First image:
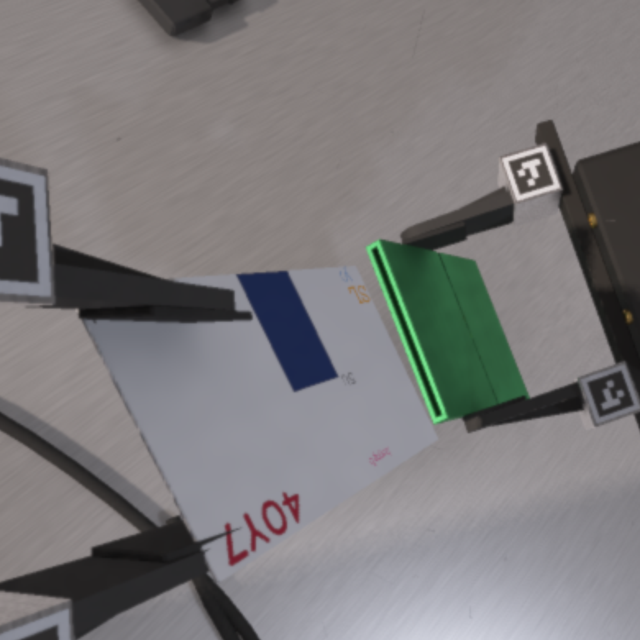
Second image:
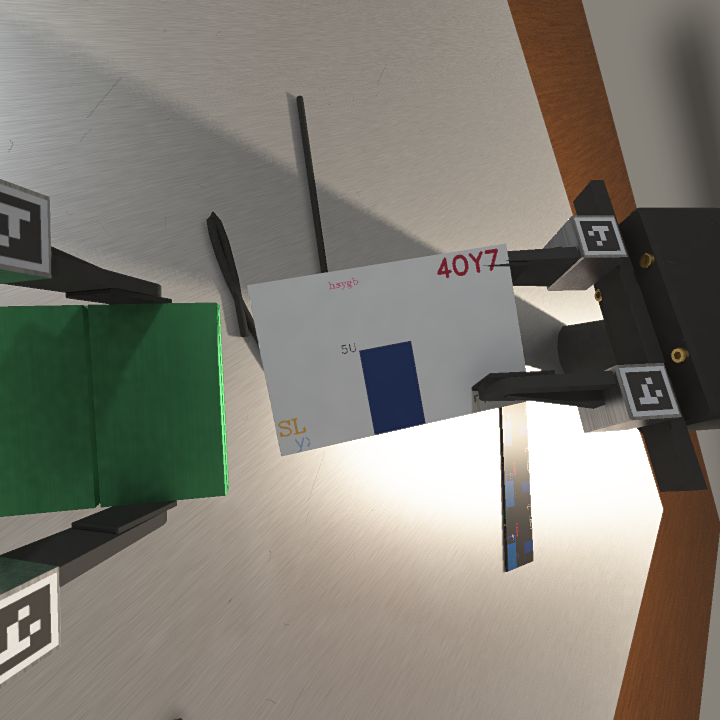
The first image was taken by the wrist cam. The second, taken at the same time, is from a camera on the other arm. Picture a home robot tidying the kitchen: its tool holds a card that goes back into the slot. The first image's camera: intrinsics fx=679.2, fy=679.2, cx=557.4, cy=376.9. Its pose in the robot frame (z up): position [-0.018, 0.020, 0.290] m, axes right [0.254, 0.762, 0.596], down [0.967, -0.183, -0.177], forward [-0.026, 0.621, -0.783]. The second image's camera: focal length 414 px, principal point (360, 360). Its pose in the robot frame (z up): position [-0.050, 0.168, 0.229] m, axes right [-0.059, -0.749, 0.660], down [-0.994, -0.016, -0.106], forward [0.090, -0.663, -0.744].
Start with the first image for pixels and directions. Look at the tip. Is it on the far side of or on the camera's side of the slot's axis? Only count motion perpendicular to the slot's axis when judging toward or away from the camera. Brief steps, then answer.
The first image: tip at (396, 353), slot at (406, 331)
The second image: tip at (264, 372), slot at (223, 398)
Let g be the gap along the axis, d the offset away from the first image's camera, and s the offset downward in the first image
s ≈ 6.5 mm
In the first image it looks 2.7 mm out along the axis: 0.53 g + 0.85 d - 0.02 s = 2.7
In the second image it looks 12.3 mm out along the axis: 0.99 g + 0.15 d + 0.04 s = 12.3
Solving: g = 12.9 mm, d = -4.7 mm
So: Camera's side
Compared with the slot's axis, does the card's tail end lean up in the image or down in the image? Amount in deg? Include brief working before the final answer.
Tip at (396, 353)
50 mm back along its center line: (283, 391)
If it were straight, that would be at (267, 360)
The difference has a component of 30.7 px down in the image
At about 4.67 px/mm, that's 30.7 / 4.67 = 6.6 mm
Its tail end leans asin(6.6 / 50) = 8° that way, so its tip points up in the image
So: Down, 8°
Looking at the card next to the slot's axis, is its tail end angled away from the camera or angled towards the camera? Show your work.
If it were straight, the card would be seen about 33° from end-on
It's seen about 30° from end-on
Its tail end leans 33 - 30 = 3° towards the camera, so its tip points away from the camera
So: Towards
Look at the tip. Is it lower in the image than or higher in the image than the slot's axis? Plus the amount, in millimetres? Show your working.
Tip at (396, 353), slot at (406, 331)
Gap along the axis ≈ 12.8 mm
Pushed straight in, it lands at (420, 352)
Its miss has a component of 21.6 px down in the image
Scale that way ≈ 3.32 px/mm
Offset = 21.6 / 3.32 = 6.5 mm
So: Lower, 6.5 mm
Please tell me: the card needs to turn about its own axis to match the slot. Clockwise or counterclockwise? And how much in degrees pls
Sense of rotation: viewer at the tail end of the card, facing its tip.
0°
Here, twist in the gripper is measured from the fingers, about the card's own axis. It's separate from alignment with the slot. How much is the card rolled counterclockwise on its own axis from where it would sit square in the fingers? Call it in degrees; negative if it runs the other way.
22
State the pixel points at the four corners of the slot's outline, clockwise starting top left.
(371, 250), (377, 247), (441, 413), (435, 416)
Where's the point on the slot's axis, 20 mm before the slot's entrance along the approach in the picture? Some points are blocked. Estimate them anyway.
(366, 331)
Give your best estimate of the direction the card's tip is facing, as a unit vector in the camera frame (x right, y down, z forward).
[0.26, -0.19, 0.95]
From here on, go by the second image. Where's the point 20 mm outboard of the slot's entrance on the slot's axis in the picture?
(288, 395)
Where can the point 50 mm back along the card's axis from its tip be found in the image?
(417, 342)
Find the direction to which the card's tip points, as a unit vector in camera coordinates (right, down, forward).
[-0.97, 0.19, -0.15]
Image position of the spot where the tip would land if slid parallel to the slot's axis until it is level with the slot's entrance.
(221, 374)
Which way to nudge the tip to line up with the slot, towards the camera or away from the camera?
Away
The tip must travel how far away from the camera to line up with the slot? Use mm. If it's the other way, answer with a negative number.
2.6
